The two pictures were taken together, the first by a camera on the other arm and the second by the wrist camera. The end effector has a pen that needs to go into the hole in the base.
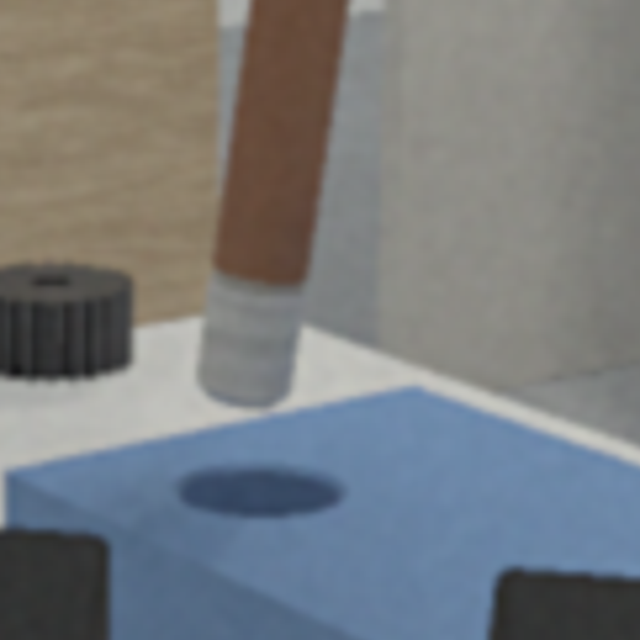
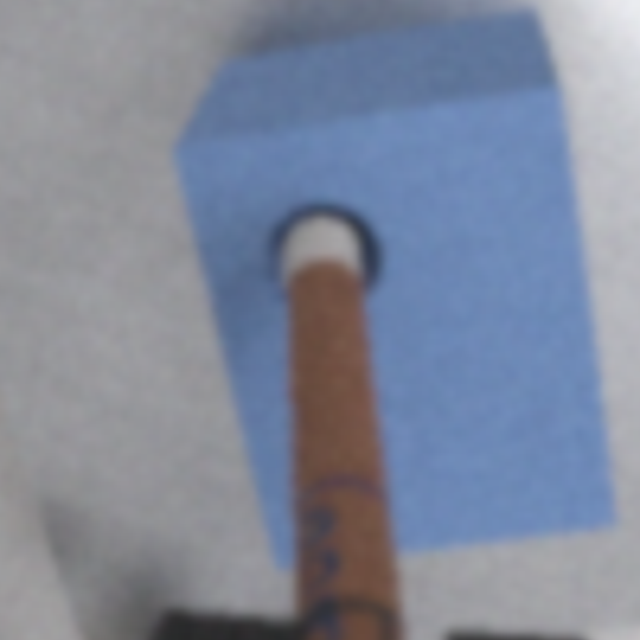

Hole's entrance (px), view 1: [260, 489]
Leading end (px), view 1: [241, 397]
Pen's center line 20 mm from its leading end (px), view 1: [275, 163]
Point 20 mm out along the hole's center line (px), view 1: [262, 250]
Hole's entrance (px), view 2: [323, 259]
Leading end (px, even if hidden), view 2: [321, 247]
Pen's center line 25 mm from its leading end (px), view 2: [330, 358]
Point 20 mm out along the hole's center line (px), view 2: [309, 330]
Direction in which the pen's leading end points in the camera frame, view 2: [-0.01, -0.52, 0.85]
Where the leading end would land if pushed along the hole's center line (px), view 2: [325, 226]
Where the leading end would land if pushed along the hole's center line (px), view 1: [240, 474]

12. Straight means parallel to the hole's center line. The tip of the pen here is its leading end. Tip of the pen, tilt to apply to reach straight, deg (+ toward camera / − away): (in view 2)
-3°

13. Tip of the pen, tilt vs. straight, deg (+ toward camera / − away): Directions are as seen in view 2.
3°

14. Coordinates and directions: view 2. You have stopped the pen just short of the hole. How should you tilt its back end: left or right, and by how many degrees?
Left, 7°

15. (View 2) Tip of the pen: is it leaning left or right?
Left.

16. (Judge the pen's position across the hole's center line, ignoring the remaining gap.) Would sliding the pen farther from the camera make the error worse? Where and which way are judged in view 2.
No

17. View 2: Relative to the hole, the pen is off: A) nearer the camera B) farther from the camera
A

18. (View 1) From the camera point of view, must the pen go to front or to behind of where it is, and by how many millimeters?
To front, 3.8 mm

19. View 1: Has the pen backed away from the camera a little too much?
Yes
